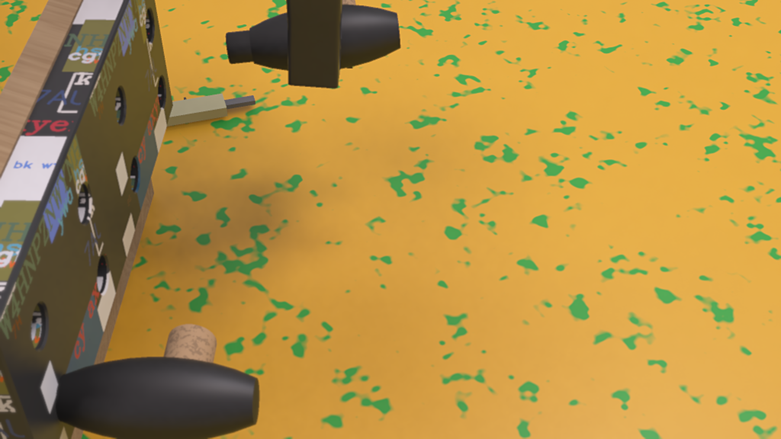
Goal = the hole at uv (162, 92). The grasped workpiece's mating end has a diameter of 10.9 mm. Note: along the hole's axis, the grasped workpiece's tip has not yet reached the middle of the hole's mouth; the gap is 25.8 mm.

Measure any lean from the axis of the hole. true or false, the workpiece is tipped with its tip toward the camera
true
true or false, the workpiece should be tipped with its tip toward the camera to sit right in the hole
false
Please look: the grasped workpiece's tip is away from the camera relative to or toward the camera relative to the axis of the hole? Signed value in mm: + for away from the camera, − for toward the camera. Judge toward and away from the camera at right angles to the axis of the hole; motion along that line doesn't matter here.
-11.5
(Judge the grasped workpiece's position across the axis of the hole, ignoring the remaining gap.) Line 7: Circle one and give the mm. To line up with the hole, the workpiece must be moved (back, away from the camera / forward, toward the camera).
Back, away from the camera, 11.5 mm
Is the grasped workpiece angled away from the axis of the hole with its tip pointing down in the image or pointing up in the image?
down
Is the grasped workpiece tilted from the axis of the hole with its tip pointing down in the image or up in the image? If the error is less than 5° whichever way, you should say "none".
down
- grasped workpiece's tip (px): (228, 48)
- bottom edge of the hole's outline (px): (162, 108)
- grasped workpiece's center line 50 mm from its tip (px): (372, 33)
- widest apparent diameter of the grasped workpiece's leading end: 30 px
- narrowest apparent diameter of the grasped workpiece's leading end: 3 px
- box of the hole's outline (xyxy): [158, 76, 165, 108]
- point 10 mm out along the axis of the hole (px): (190, 92)
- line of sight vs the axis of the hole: 76.6°
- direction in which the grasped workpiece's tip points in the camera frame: [-0.99, 0.11, -0.03]
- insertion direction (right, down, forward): [-1.00, -0.01, 0.02]
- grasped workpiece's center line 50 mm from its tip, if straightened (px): (373, 50)
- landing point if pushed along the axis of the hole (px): (153, 47)
